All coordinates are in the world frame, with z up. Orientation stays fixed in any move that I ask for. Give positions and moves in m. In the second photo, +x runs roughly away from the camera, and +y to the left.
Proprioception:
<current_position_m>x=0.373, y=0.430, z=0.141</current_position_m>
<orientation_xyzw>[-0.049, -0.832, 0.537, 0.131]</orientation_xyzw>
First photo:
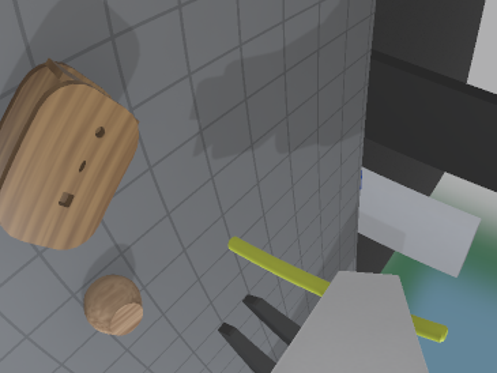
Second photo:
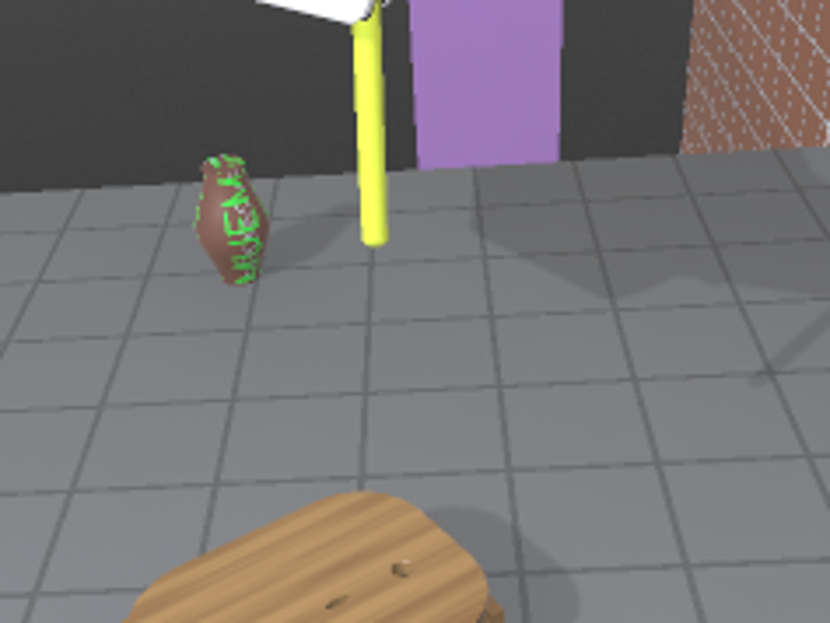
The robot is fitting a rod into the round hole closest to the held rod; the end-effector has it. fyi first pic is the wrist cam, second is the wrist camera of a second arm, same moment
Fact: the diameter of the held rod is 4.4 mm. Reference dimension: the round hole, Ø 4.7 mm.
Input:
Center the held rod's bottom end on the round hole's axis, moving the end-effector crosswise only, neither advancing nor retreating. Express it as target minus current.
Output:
x=0.000, y=0.000, z=0.000

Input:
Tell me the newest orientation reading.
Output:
[-0.049, -0.832, 0.537, 0.131]

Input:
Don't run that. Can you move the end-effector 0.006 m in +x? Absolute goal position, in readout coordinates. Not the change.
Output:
x=0.379, y=0.430, z=0.141
